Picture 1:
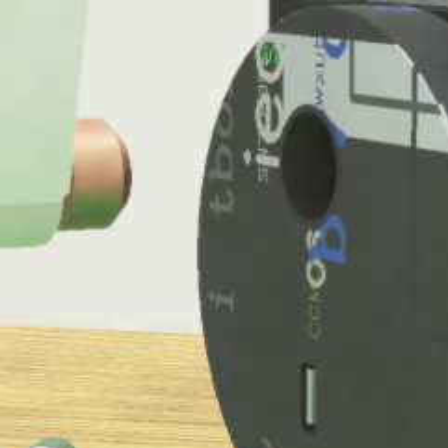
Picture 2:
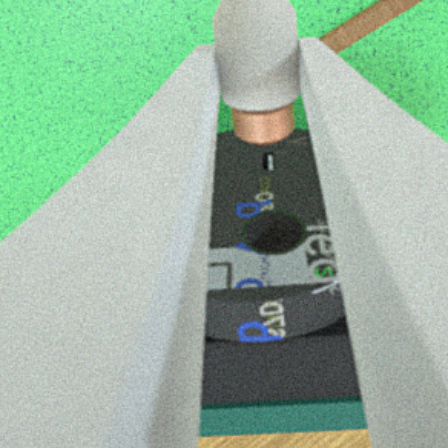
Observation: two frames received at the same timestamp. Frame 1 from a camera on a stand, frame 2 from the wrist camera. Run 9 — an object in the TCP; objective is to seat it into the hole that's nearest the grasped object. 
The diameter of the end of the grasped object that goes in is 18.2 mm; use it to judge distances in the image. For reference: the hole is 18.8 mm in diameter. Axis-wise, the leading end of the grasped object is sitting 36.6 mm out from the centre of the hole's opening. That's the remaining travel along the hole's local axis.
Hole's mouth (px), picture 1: (309, 166)
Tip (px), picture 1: (114, 172)
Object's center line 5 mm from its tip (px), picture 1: (86, 173)
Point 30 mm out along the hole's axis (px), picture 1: (151, 172)
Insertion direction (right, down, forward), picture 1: [0.80, -0.10, 0.59]
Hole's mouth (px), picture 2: (273, 231)
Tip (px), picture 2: (264, 134)
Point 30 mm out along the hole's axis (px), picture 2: (266, 152)
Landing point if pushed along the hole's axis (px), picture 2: (273, 231)
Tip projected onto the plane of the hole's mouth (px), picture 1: (309, 165)

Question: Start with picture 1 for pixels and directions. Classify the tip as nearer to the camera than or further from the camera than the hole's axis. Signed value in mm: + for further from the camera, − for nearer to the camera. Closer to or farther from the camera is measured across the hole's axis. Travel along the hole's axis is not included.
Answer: 0.0

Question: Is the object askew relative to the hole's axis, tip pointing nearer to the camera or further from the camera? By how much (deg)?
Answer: Nearer, 0.4 degrees

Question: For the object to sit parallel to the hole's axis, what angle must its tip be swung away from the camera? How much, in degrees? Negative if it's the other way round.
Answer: +0.4
